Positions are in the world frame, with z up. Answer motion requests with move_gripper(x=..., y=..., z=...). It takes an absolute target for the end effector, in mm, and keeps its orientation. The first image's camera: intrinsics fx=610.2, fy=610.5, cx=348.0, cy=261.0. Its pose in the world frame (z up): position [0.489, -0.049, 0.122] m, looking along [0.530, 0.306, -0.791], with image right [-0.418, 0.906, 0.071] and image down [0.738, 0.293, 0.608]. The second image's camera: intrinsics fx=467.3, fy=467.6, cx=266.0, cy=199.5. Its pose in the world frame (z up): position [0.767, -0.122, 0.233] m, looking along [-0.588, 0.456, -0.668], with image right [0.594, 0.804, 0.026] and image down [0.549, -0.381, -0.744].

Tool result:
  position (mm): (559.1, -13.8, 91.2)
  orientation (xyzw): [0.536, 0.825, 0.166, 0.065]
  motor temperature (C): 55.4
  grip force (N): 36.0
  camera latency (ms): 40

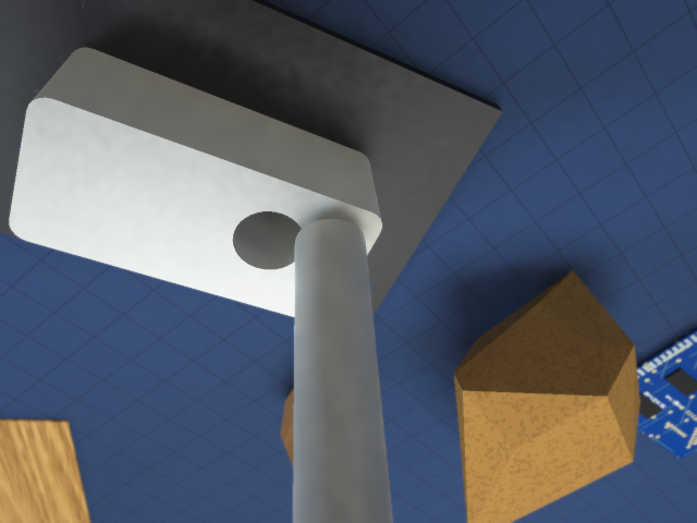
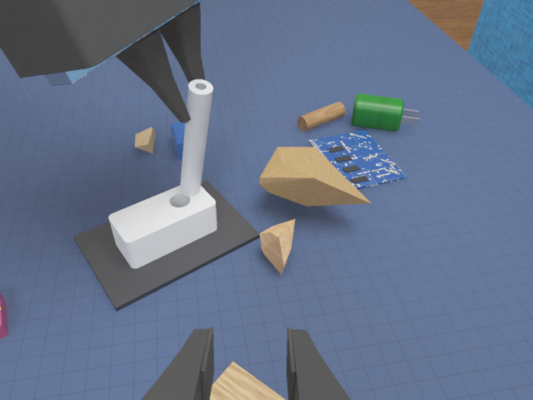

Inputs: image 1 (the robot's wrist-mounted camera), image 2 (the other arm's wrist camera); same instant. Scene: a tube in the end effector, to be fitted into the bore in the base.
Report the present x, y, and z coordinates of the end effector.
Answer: (559.1, -13.8, 91.2)

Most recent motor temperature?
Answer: 55.4 C
